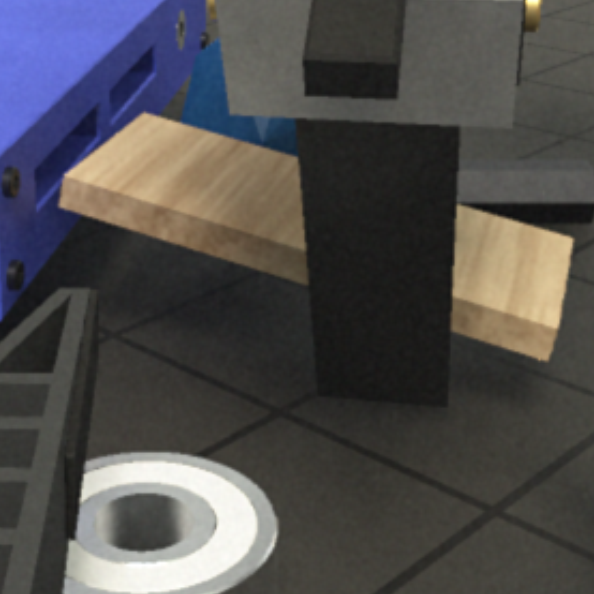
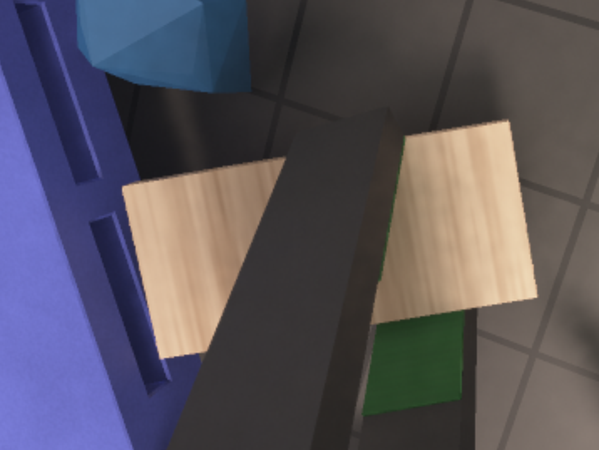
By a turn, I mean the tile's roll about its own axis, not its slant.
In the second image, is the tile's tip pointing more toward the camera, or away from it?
away
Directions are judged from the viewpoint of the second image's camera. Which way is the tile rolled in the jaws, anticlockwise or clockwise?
clockwise
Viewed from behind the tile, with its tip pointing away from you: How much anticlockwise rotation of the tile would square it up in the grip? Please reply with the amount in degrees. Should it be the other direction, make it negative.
29.3
